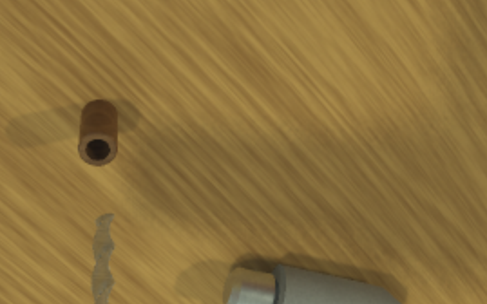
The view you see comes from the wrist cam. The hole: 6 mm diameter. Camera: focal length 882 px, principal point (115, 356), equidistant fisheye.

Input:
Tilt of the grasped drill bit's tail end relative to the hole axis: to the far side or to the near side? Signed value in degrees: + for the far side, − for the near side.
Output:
2
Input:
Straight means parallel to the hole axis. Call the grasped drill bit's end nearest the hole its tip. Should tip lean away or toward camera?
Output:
away
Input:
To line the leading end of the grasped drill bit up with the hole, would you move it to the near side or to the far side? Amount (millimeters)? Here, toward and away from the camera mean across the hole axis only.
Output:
Near side, 11 mm
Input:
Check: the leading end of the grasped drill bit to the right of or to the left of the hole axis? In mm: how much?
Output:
Right, 2 mm
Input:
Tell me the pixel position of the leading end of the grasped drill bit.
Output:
(104, 218)
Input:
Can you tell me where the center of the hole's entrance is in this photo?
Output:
(97, 149)
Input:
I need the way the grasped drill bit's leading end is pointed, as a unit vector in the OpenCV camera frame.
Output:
[0.01, -0.69, 0.72]
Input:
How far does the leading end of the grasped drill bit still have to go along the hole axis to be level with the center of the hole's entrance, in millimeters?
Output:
14 mm
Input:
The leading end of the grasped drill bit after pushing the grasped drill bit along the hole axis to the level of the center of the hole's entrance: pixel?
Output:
(105, 188)
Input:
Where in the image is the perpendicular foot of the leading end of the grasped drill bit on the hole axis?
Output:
(96, 178)
